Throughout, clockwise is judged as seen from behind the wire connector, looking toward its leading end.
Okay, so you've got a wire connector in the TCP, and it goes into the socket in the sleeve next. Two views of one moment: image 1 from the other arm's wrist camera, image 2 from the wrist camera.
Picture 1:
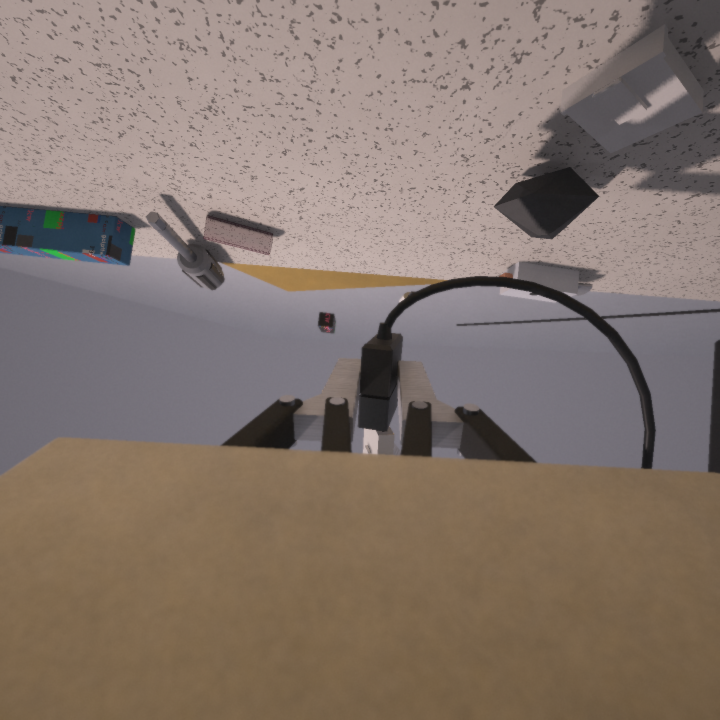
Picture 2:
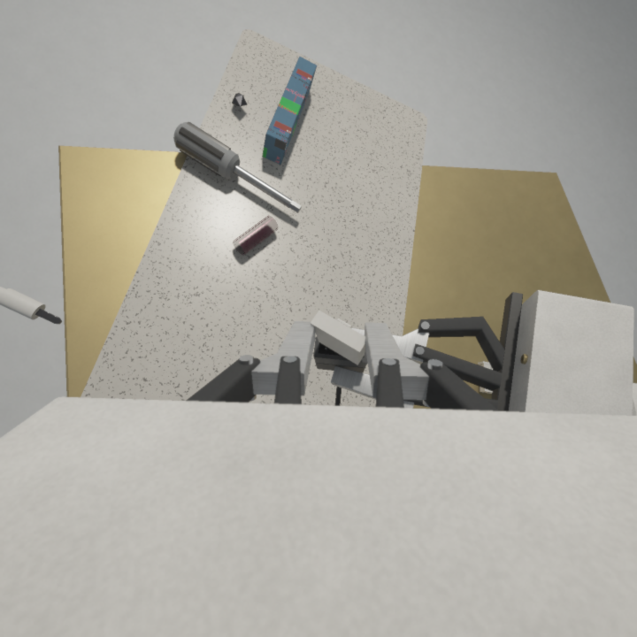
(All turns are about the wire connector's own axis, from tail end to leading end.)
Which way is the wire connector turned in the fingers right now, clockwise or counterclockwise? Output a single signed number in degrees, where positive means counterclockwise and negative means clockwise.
-31
